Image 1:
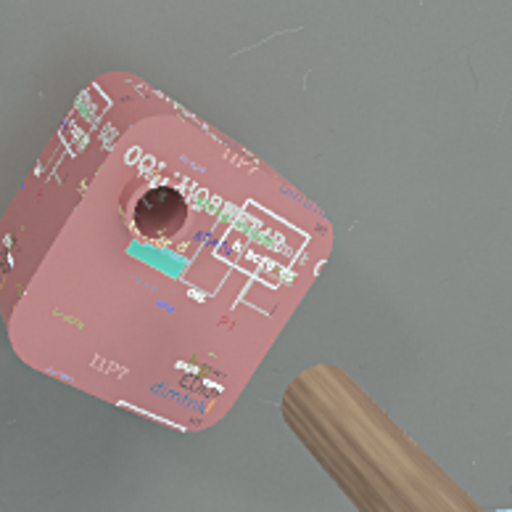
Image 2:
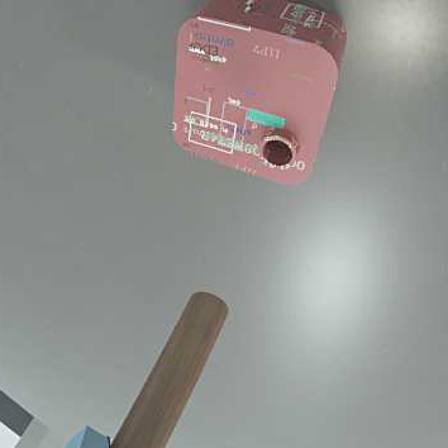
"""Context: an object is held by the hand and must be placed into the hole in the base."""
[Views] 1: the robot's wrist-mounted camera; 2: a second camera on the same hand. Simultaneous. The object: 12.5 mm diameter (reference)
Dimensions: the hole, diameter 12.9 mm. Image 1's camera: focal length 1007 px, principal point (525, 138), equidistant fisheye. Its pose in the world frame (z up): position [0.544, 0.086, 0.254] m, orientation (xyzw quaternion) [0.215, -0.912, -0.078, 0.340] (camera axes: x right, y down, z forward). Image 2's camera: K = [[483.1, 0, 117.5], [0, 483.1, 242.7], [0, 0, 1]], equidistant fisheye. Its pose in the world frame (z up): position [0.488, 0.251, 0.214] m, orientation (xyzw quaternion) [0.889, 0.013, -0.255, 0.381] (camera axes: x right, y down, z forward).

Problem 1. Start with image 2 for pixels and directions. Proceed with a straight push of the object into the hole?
Yes. It's lined up and straight, so push it straight in.
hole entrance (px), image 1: (160, 213)
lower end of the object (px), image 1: (317, 399)
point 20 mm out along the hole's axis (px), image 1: (188, 247)
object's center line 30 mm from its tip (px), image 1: (414, 505)
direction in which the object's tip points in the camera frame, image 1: [-0.59, -0.29, 0.76]
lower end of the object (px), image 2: (209, 305)
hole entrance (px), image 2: (277, 153)
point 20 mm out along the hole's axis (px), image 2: (265, 181)
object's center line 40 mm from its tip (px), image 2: (151, 420)
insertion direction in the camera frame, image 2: [0.46, -0.67, 0.58]
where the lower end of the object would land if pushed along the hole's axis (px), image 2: (277, 153)
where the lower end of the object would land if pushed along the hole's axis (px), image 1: (161, 213)
